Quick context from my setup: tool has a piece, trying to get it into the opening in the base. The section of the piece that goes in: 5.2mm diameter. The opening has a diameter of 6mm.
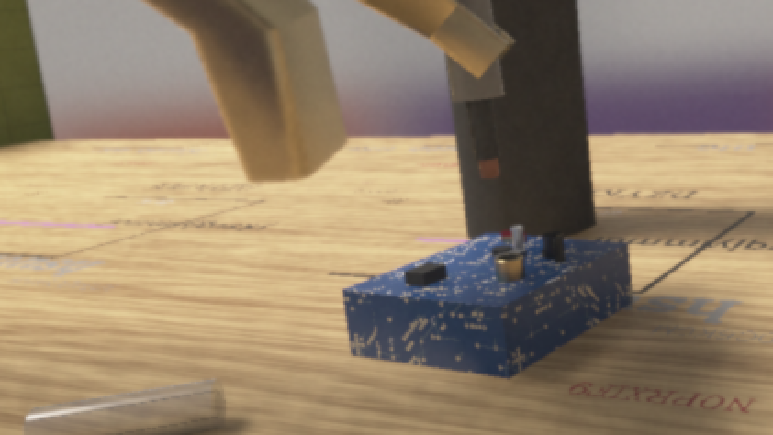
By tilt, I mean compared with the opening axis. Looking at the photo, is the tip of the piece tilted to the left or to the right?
To the right.

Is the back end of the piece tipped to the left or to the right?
left

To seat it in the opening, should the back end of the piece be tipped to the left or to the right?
right

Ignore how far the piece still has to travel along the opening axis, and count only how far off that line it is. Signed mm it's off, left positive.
2.5 mm

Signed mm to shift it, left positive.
-2.5 mm

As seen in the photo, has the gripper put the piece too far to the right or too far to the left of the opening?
It has put it too far to the left.
